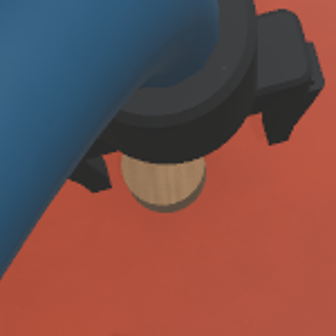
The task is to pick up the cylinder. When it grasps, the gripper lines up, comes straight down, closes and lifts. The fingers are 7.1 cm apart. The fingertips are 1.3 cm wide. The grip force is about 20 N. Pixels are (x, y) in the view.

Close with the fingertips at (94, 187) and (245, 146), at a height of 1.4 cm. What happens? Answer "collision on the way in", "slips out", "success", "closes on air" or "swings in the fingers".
success
